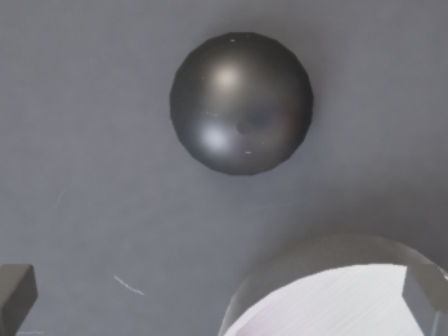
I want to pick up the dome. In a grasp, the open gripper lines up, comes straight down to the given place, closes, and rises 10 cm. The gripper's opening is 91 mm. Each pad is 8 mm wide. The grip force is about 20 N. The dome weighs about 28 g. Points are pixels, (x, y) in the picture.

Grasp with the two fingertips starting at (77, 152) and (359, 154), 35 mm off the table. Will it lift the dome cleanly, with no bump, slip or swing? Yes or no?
No
